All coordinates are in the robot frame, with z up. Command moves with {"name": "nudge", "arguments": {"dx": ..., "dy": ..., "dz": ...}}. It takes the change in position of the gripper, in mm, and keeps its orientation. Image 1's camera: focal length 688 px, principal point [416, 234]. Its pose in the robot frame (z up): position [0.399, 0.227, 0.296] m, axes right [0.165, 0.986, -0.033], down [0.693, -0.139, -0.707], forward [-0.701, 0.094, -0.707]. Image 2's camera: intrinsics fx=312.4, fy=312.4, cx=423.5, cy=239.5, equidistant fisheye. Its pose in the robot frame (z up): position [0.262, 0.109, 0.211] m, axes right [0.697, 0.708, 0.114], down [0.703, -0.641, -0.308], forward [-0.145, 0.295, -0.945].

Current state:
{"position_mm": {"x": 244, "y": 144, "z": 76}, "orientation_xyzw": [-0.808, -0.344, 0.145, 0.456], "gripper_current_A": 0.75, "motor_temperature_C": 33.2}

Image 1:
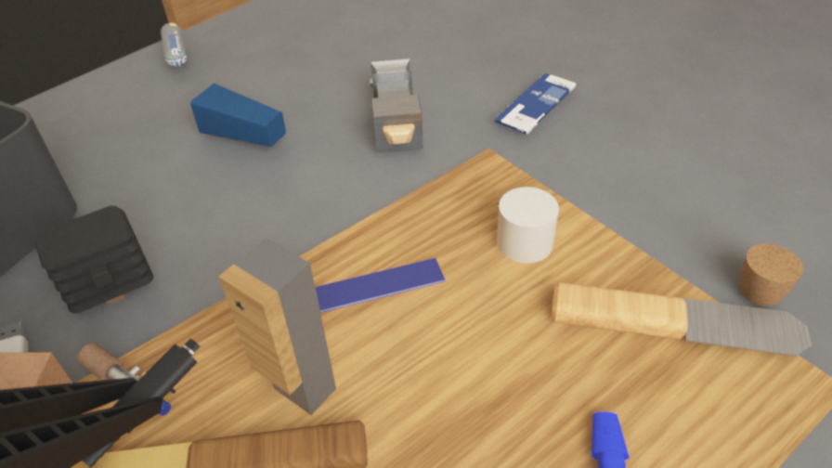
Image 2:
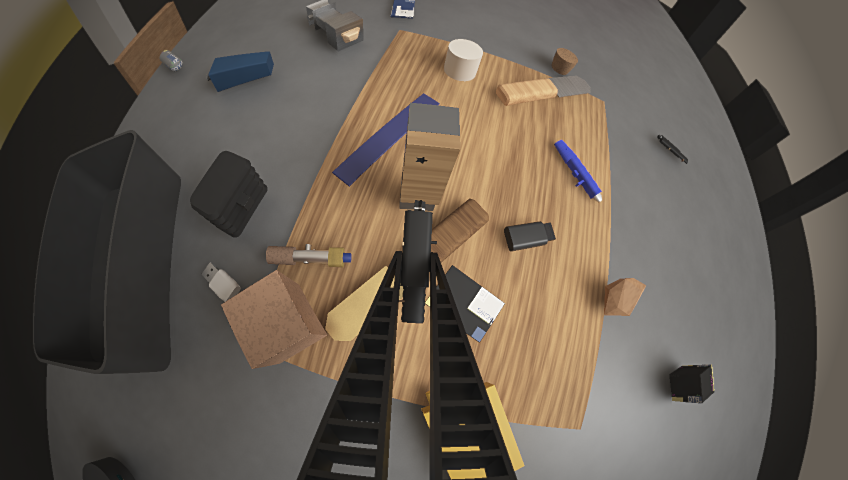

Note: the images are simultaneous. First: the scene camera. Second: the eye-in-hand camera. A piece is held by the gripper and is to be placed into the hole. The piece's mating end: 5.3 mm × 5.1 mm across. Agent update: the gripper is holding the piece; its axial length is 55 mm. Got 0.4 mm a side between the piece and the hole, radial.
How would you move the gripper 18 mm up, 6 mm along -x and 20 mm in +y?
{"name": "nudge", "arguments": {"dx": -6, "dy": 20, "dz": 18}}

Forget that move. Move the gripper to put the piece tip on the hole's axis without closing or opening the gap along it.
{"name": "nudge", "arguments": {"dx": 0, "dy": 0, "dz": 0}}
